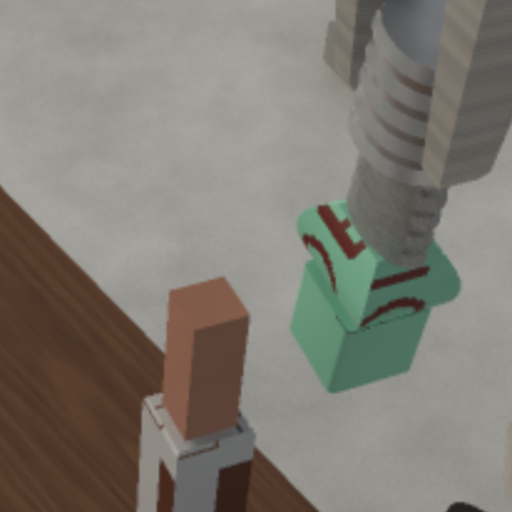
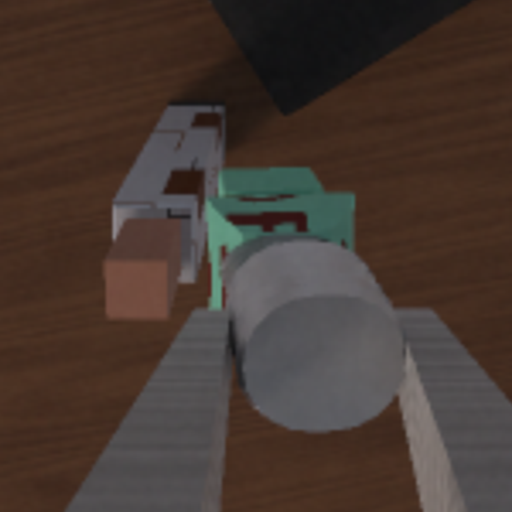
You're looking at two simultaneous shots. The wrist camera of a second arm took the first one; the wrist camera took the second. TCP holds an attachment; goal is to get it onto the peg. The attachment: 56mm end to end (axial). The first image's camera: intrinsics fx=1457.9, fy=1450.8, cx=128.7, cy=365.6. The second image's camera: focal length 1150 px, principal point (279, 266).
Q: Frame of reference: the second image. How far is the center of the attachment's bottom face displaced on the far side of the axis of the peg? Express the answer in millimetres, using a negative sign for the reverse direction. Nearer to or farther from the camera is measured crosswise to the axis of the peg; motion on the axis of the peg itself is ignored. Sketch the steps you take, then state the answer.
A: The second image: leading end at (265, 213), peg at (136, 290)
The first image: leading end at (348, 349), peg at (209, 302)
Let g be the gap along the axis, d the offset away from the second image's camera, and s the offset to the right in the second image
s ≈ 15.3 mm
In the second image it looks -16.3 mm out along the axis: 0.34 g + 0.93 d - 0.13 s = -16.3
In the first image it looks -4.7 mm out along the axis: 0.73 g - 0.17 d - 0.67 s = -4.7
Solving: g = 3.7 mm, d = -16.7 mm
So: -16.7
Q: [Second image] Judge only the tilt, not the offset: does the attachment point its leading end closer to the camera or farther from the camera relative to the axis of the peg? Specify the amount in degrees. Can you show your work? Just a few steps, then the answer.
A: Leading end at (265, 213)
50 mm back along its center line: (315, 340)
If it were straight, that would be at (259, 341)
The difference has a component of 12.9 px closer to the camera
At about 9.61 px/mm, that's 12.9 / 9.61 = 1.3 mm
Its rear end leans asin(1.3 / 50) = 1° that way, so its leading end points farther from the camera
So: 1° farther
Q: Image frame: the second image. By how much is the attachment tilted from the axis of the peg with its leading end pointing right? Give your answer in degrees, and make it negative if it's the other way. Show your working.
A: Leading end at (265, 213)
50 mm back along its center line: (315, 340)
If it were straight, that would be at (259, 341)
The difference has a component of 54.2 px right
At about 10.17 px/mm, that's 54.2 / 10.17 = 5.3 mm
Its rear end leans asin(5.3 / 50) = 6° that way, so its leading end points left
So: -6
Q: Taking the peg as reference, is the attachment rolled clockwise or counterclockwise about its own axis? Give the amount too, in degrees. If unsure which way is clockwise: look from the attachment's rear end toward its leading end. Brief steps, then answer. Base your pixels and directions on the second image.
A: Across its leading end, its midline runs from (218, 214) to (311, 212)
Matched to the peg, that would run from (218, 214) to (311, 212)
So it's rolled about 0°
So: 0°
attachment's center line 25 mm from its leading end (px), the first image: (386, 226)
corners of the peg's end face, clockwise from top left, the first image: (169, 290), (224, 276), (250, 315), (194, 330)
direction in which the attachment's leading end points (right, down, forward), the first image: [-0.07, 0.61, 0.79]
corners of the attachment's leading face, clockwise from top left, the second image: (217, 168), (312, 166), (311, 256), (219, 259)
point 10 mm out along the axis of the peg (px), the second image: (127, 313)
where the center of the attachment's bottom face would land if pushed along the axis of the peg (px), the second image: (265, 207)
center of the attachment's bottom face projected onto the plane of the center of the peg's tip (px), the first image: (345, 366)
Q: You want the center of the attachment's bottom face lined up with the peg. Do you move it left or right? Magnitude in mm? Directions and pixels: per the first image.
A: 20.6 mm left
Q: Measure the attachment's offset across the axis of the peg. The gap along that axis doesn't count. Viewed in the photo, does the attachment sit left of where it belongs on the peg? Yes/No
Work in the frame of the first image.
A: No
